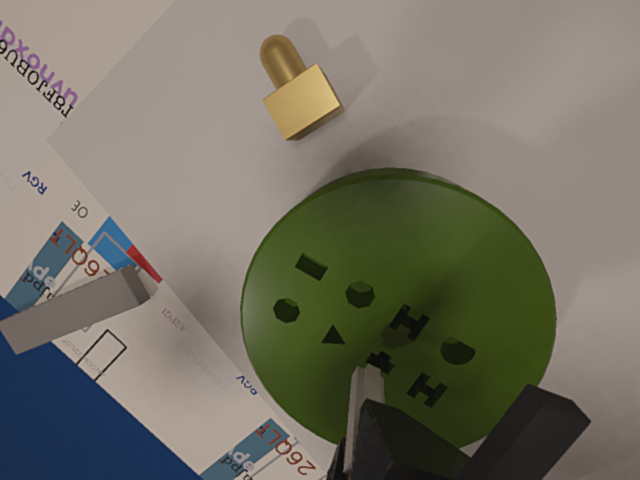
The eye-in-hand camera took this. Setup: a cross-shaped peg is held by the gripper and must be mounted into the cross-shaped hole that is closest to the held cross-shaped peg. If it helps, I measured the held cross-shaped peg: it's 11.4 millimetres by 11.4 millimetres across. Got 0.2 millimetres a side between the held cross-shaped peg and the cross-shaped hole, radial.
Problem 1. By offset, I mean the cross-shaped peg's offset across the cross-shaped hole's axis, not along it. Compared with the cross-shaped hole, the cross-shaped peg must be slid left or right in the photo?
Right

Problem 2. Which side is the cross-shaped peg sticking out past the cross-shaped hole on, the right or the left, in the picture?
left

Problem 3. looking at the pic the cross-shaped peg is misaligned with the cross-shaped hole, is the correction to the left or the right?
to the right

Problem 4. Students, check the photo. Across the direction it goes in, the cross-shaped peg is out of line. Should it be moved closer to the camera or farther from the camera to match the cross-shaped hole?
Farther

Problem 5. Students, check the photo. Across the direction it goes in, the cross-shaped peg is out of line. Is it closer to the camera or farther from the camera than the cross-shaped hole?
Closer

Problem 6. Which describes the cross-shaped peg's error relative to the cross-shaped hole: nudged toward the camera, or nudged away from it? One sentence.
It's nudged toward the camera.

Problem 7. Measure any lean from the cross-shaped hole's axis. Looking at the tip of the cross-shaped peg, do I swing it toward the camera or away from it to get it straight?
Away
